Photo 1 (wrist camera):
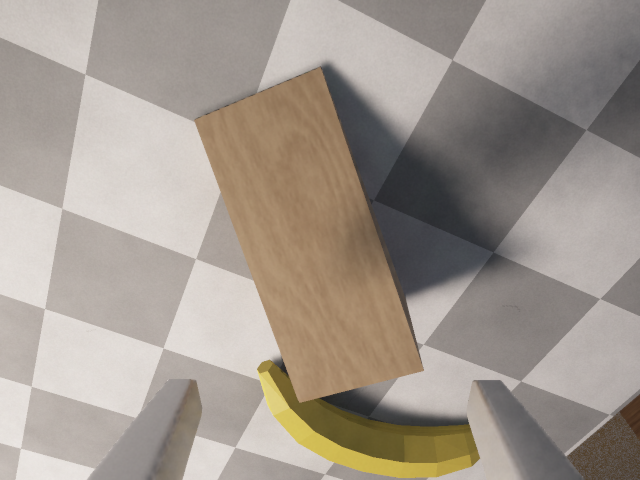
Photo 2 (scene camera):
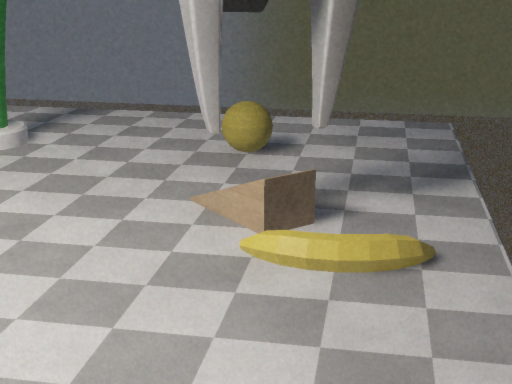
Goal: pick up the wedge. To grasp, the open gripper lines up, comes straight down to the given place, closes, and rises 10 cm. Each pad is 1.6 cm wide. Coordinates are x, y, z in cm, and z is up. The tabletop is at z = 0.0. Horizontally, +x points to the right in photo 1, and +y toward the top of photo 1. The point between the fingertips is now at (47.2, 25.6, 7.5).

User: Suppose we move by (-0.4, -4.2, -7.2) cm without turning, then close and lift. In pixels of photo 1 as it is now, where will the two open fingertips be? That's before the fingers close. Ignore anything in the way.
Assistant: (242, 338) and (404, 338)

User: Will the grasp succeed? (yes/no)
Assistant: no
